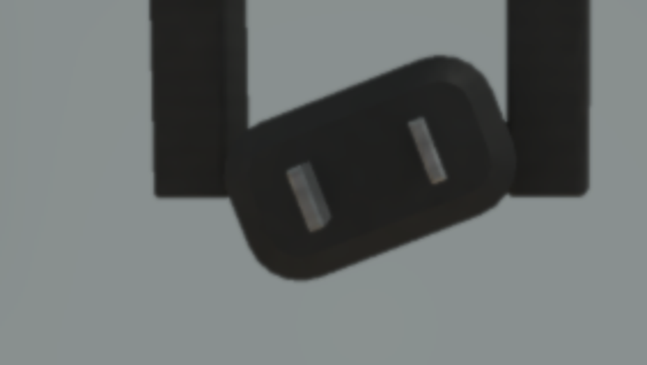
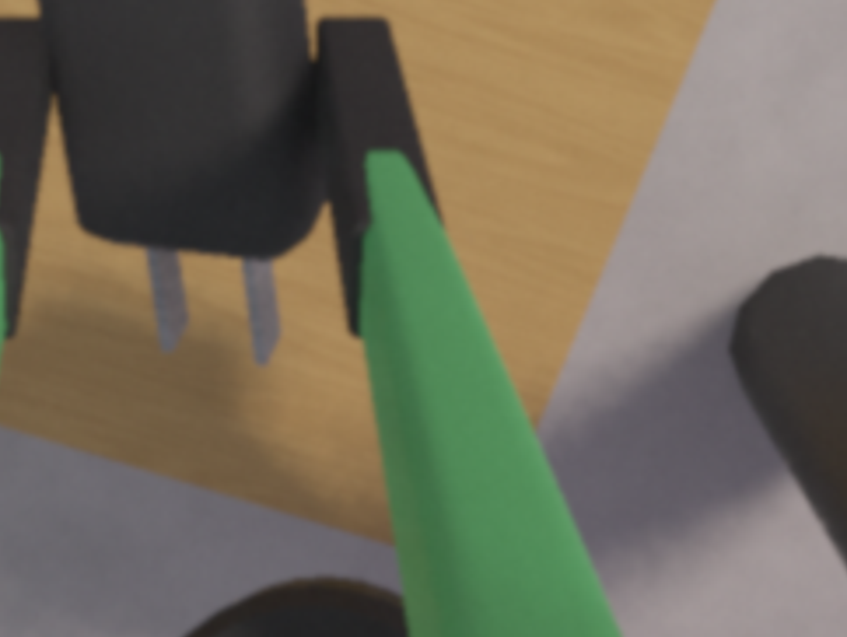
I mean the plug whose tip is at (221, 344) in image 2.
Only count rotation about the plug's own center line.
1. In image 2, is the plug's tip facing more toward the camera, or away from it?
Away
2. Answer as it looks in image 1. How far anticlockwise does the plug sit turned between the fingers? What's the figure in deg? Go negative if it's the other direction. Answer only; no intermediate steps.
21
